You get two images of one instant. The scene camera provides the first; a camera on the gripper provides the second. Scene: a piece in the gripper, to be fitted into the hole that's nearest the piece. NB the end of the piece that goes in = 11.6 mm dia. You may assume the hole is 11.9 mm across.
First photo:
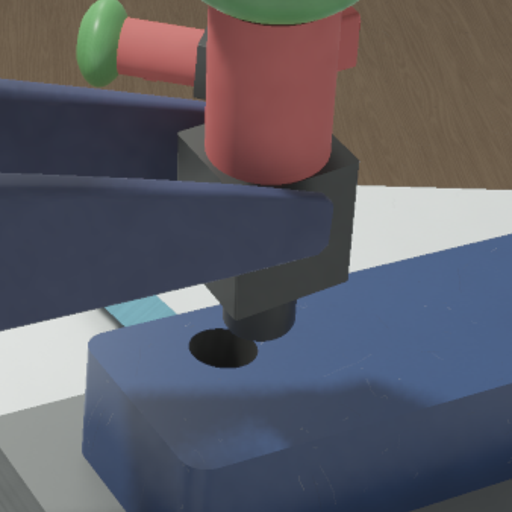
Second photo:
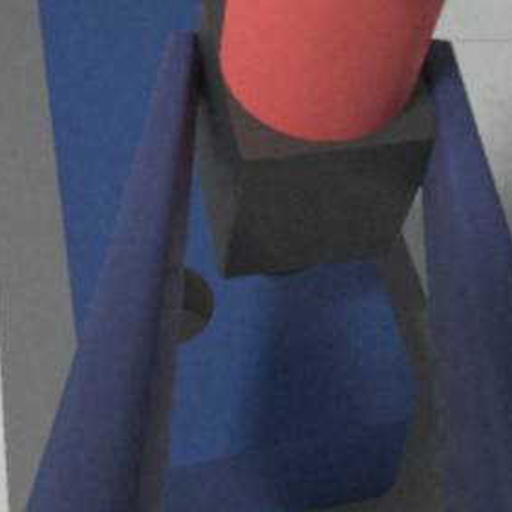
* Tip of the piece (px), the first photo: (258, 318)
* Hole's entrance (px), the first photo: (223, 348)
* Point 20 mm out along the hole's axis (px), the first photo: (234, 247)
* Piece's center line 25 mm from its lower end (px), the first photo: (265, 192)
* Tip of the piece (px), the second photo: (274, 234)
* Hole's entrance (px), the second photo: (168, 303)
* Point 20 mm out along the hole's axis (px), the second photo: (159, 210)
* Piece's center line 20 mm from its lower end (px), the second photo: (298, 139)
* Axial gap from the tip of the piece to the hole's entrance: 14.8 mm
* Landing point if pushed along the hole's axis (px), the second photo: (271, 302)
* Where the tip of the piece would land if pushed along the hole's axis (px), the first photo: (249, 393)
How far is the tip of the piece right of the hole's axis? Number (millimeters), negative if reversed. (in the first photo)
5.2
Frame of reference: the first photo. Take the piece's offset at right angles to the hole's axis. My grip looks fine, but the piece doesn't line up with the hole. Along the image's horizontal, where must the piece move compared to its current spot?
To the left of it.
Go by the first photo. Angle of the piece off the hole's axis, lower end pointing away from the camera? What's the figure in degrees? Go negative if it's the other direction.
8
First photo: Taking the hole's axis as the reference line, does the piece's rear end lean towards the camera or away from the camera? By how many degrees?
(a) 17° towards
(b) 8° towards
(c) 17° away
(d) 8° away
b
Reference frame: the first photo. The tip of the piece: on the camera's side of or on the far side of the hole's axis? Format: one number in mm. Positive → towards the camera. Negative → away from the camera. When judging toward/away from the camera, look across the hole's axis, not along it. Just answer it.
12.2
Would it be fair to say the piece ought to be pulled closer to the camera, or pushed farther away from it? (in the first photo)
pushed
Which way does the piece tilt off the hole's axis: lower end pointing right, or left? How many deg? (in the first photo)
3° right
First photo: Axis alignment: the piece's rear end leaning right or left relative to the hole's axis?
Left
